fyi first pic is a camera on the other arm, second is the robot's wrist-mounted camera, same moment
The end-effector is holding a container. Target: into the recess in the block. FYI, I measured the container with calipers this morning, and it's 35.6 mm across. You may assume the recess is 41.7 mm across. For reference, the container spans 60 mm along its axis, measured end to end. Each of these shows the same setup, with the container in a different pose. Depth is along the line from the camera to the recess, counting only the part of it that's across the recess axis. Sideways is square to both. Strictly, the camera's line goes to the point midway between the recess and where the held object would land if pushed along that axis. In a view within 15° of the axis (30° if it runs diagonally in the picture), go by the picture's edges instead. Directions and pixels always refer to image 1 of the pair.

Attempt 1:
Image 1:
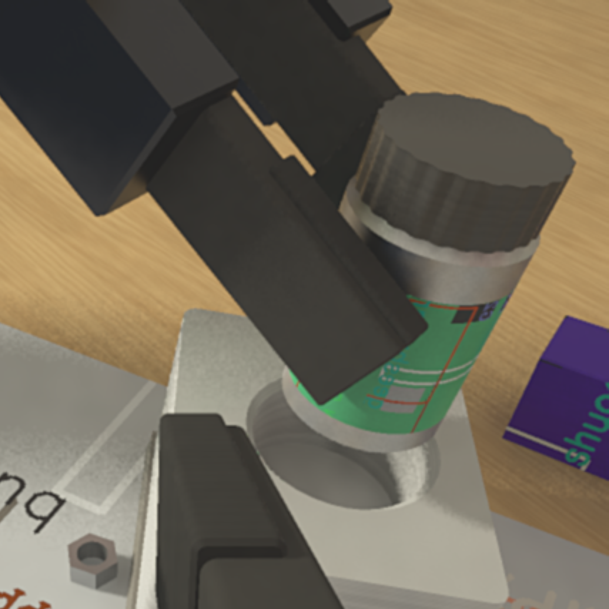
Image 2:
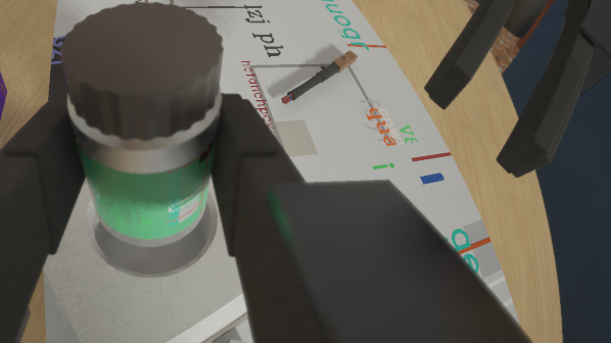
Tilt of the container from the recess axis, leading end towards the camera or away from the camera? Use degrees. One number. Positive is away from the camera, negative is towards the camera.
0

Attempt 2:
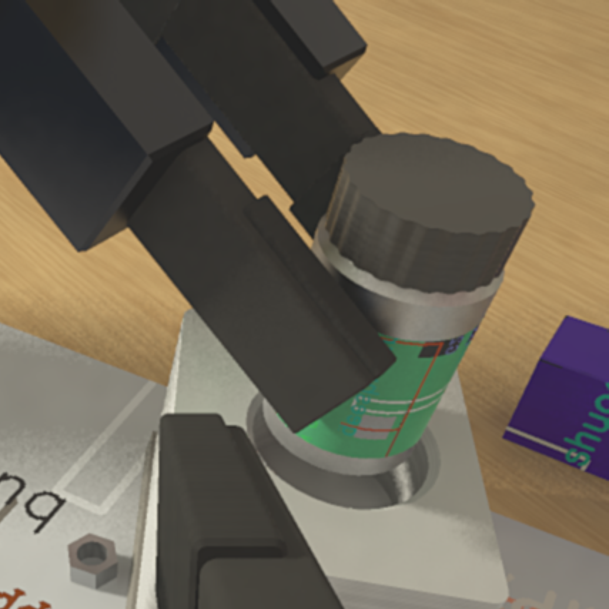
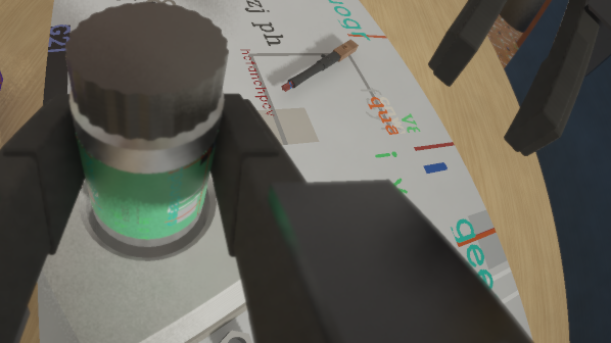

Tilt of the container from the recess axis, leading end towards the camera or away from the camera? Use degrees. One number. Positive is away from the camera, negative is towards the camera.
+2

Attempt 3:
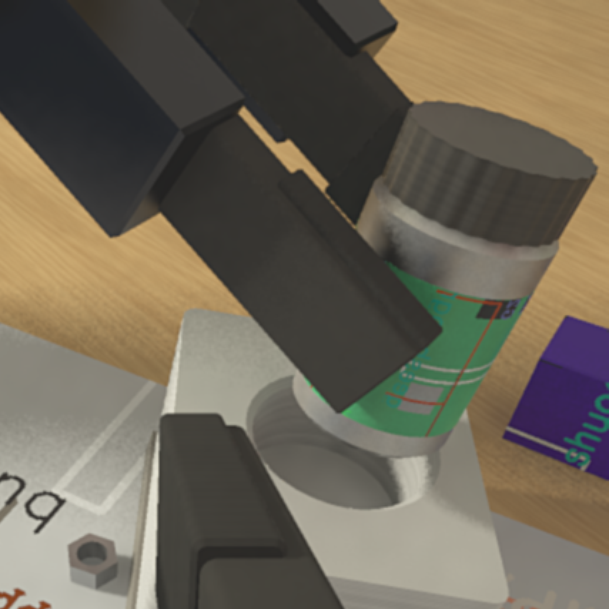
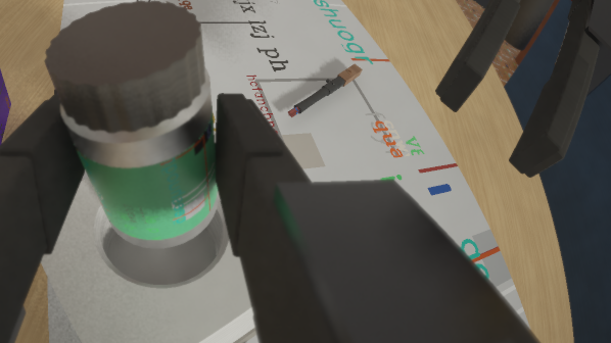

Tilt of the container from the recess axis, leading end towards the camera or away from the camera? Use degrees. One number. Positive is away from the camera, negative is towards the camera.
-8
